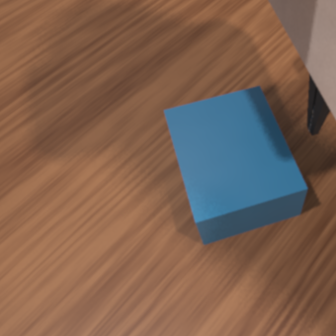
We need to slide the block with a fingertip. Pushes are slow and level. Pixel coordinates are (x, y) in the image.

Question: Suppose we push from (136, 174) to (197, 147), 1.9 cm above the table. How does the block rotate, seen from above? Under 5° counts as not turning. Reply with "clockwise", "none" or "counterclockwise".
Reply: clockwise
